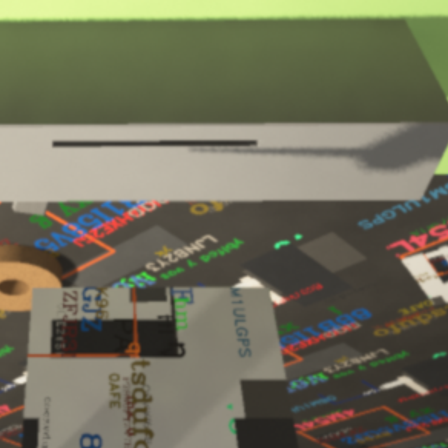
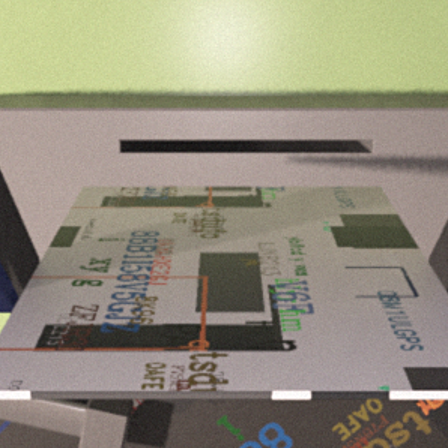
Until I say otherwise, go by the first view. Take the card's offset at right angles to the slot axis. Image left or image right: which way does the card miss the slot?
Image left
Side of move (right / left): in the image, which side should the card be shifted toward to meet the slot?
Right
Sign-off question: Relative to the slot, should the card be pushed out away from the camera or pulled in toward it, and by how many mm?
In toward the camera, 2.7 mm
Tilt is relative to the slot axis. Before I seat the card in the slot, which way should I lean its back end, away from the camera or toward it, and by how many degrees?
Toward the camera, by 4.5 degrees.
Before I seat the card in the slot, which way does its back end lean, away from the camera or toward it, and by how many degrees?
Away from the camera, by 4.5 degrees.
